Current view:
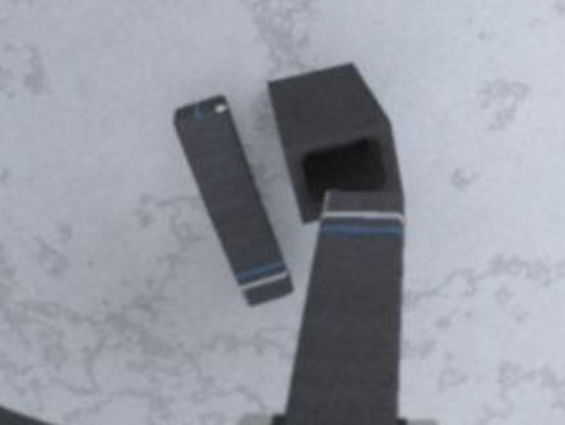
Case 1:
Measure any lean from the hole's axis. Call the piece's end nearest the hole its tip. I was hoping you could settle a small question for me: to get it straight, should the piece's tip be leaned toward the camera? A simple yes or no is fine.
No

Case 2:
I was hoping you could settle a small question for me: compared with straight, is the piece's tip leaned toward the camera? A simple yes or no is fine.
Yes

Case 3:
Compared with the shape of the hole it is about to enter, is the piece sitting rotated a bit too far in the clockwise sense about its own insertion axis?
Yes

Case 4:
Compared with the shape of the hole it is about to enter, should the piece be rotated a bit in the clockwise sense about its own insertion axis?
No

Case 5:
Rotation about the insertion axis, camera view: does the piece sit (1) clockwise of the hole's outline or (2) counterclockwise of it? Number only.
1

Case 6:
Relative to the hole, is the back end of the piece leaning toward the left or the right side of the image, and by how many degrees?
Toward the left side, 17 degrees

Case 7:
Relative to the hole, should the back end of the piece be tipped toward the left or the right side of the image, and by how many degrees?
Toward the right side, 17 degrees

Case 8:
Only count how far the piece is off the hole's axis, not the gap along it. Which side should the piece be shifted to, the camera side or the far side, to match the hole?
The far side, 4.5 mm.

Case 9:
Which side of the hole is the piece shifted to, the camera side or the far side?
The camera side, 4.5 mm.
